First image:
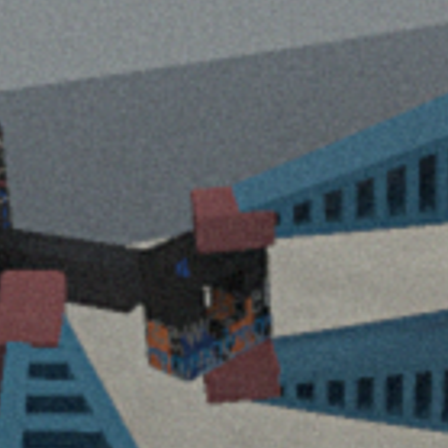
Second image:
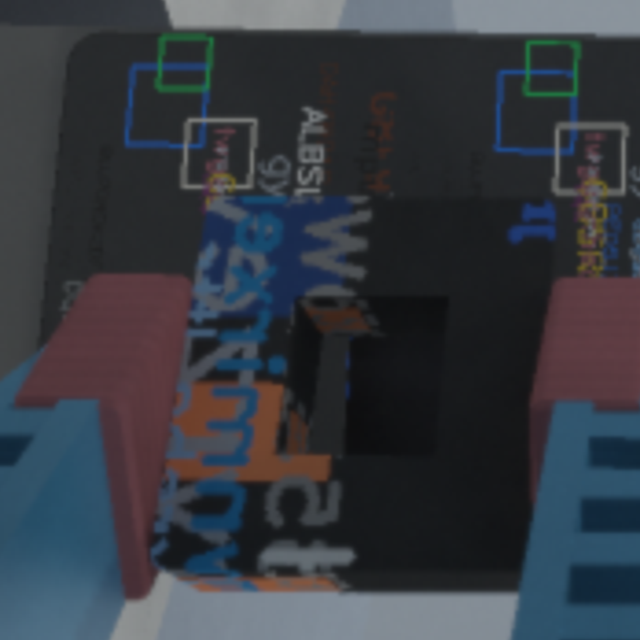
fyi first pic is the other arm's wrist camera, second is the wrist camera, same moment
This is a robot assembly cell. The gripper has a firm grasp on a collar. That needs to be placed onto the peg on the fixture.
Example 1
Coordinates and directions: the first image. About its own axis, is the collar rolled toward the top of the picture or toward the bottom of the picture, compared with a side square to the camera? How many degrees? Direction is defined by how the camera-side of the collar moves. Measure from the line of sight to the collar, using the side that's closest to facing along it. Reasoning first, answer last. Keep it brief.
Across its leading end, its midline runs from (184,231) to (193,345)
Square to the camera, that would run from (209,230) to (167,349)
So it's rolled about 34° toward the bottom of the picture
Final answer: 34° down

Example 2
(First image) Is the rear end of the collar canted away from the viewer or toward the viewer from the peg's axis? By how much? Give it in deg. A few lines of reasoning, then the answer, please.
Leading end at (188,289)
10 mm back along its center line: (218,299)
If it were straight, that would be at (225,295)
The difference has a component of 4.8 px toward the viewer
At about 1.68 px/mm, that's 4.8 / 1.68 = 2.9 mm
Its rear end leans asin(2.9 / 10) = 17° that way, so its leading end points away from the viewer
Final answer: 17° toward

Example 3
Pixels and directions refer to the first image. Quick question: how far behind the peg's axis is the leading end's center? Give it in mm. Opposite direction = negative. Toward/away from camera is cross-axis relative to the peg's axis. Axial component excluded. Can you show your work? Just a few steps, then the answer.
Leading end at (188,289), peg at (139,281)
Gap along the axis ≈ 14.8 mm
Pushed straight on, it lands at (136,281)
Its miss has a component of 2.3 px toward the viewer
Scale that way ≈ 1.88 px/mm
Offset = 2.3 / 1.88 = 1.2 mm
Final answer: -1.2

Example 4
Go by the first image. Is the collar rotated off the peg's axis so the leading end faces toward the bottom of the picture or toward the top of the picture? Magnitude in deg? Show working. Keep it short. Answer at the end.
Leading end at (188,289)
10 mm back along its center line: (218,299)
If it were straight, that would be at (225,295)
The difference has a component of 5.3 px toward the bottom of the picture
At about 4.11 px/mm, that's 5.3 / 4.11 = 1.3 mm
Its rear end leans asin(1.3 / 10) = 7° that way, so its leading end points toward the top of the picture
Final answer: 7° up

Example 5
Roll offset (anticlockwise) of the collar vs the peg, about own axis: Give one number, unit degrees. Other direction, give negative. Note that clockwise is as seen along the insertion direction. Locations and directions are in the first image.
1
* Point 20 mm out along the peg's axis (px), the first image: (209,292)
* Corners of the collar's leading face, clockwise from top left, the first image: (136,252), (228,212), (235,323), (147,368)
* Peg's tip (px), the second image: (410,405)
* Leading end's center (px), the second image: (386,408)
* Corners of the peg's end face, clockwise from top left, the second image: (350,336), (478,338), (472,474), (341,472)
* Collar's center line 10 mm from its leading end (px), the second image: (369,382)
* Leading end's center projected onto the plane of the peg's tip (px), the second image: (416,393)

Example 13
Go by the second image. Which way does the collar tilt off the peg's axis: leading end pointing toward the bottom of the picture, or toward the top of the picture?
Down

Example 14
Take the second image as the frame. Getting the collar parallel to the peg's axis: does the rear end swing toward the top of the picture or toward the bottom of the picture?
Down
